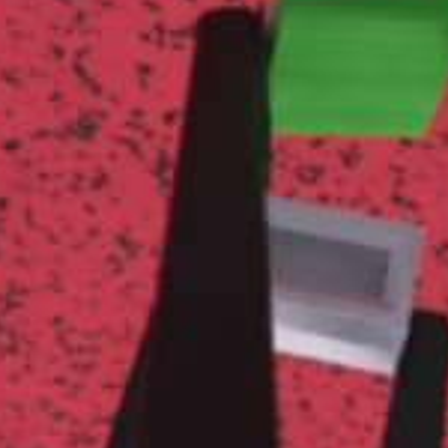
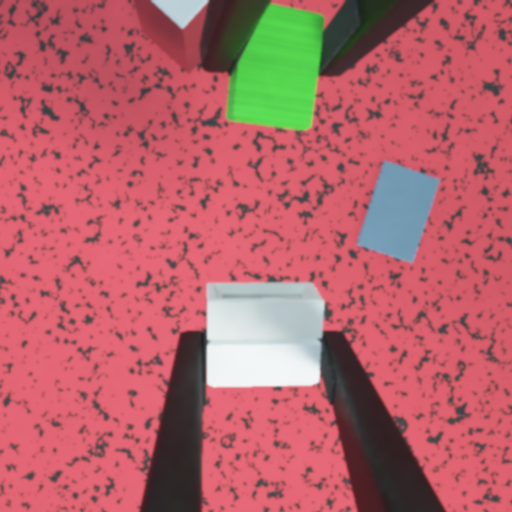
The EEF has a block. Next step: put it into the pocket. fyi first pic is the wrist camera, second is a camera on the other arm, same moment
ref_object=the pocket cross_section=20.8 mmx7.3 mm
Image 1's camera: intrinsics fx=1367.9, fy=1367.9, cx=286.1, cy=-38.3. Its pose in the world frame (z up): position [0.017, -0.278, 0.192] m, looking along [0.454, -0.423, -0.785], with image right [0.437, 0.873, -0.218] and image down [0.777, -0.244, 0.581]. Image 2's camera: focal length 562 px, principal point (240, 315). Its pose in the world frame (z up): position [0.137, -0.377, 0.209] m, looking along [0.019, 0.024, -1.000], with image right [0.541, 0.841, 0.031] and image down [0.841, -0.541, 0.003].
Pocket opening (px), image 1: (315, 254)
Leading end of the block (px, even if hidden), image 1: (336, 115)
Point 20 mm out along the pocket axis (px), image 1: (322, 199)
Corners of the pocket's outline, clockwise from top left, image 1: (248, 215), (392, 245), (384, 294), (237, 264)
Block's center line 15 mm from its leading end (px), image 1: (360, 45)
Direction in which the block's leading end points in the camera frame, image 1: [-0.14, 0.59, 0.79]
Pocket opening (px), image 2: (263, 290)
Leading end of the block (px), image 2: (268, 125)
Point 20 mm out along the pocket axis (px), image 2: (265, 212)
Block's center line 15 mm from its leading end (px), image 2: (275, 56)
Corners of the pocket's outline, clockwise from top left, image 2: (222, 286), (300, 286), (305, 295), (223, 295)
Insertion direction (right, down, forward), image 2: [-0.02, 0.94, 0.35]
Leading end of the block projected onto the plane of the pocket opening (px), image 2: (263, 288)
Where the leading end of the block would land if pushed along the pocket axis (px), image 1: (319, 240)
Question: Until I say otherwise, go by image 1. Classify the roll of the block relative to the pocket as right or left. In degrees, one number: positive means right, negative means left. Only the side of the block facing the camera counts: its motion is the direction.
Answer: 14
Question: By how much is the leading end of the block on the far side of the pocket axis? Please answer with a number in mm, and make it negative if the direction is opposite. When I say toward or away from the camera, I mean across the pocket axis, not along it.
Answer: 2.1
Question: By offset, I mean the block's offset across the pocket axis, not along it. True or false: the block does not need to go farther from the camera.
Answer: True
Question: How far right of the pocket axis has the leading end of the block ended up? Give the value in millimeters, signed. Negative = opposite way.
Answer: 0.3
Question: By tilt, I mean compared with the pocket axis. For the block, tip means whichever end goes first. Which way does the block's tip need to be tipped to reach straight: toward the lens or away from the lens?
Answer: Away from the lens, by 5°.
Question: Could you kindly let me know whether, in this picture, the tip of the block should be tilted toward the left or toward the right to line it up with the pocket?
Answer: The tip should be tilted toward the right.
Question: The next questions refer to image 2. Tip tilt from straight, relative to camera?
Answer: 6° toward the camera.
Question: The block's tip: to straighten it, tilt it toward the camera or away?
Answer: Away, by 6°.
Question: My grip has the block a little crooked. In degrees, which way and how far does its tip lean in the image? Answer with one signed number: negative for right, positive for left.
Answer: 5°
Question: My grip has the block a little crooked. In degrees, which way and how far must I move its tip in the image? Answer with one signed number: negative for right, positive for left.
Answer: -5°
